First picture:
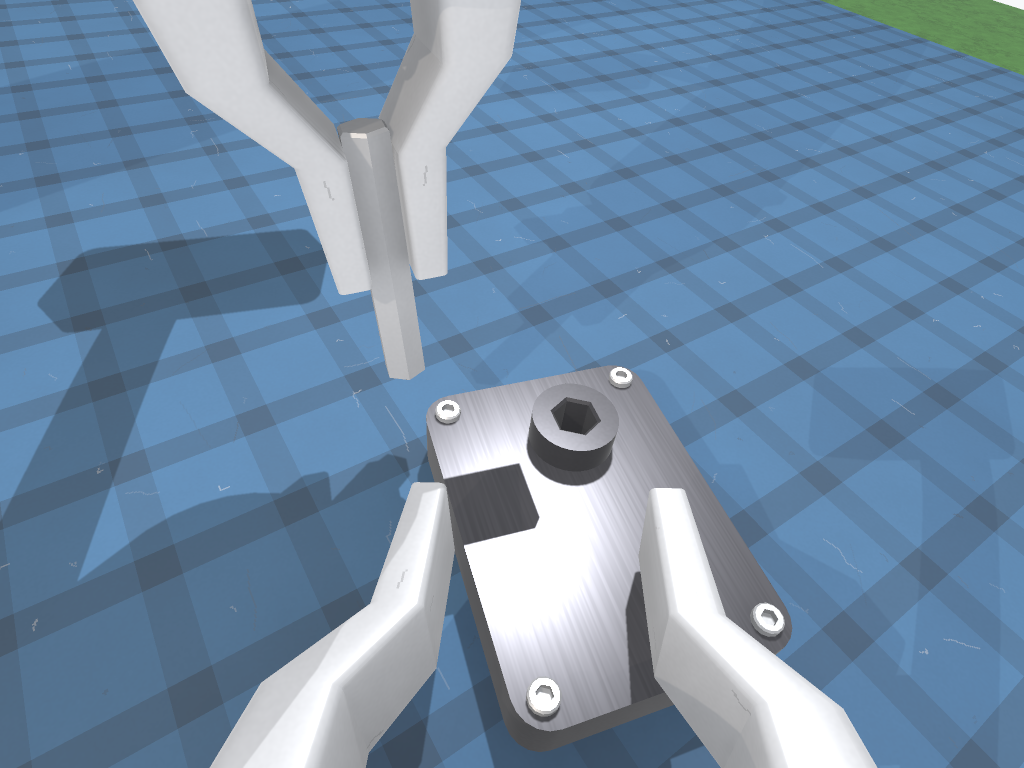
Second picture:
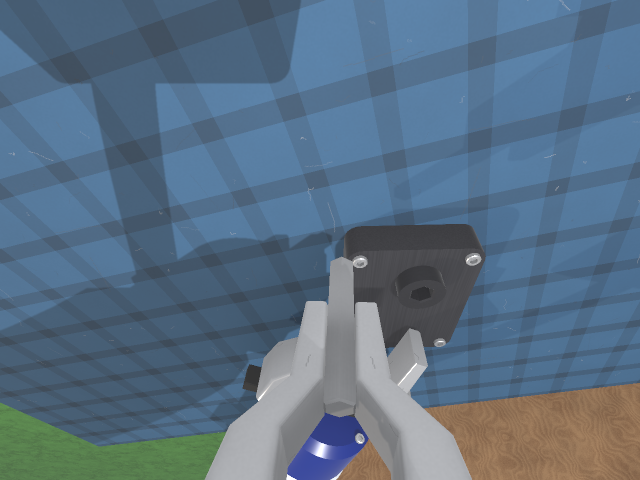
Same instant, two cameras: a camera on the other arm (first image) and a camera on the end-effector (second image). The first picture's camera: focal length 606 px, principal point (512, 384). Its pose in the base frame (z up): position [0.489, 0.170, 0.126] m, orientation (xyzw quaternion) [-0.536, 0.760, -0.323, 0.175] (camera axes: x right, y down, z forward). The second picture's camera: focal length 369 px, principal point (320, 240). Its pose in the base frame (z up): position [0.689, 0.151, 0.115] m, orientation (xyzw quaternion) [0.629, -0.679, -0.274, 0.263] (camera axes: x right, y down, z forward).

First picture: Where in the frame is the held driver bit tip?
(405, 369)
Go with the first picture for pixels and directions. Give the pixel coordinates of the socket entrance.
(575, 415)
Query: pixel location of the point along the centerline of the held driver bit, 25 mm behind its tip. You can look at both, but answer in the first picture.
(389, 276)
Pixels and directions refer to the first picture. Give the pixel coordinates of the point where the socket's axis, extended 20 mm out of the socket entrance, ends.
(591, 352)
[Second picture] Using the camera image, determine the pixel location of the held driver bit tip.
(341, 265)
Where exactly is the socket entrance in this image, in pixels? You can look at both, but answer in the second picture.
(422, 295)
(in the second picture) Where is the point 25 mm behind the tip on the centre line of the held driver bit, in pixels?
(340, 318)
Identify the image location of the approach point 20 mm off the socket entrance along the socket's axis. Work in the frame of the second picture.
(433, 337)
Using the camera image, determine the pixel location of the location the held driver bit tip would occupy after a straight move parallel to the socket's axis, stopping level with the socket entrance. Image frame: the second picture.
(341, 261)
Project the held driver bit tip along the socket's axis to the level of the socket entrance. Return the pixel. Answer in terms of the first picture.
(406, 374)
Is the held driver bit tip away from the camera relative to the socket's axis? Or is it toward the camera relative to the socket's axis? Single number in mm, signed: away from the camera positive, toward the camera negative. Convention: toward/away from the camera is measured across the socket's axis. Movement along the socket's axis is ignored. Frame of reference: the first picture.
8.6
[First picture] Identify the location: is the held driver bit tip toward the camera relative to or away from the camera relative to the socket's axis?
away
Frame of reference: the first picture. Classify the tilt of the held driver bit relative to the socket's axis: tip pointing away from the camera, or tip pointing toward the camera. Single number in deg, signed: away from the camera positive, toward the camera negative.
-5
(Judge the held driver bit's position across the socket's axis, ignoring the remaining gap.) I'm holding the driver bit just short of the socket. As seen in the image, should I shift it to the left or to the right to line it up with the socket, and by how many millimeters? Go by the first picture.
To the right, 39.6 mm
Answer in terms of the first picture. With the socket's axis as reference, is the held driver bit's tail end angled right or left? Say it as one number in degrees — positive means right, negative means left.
-6
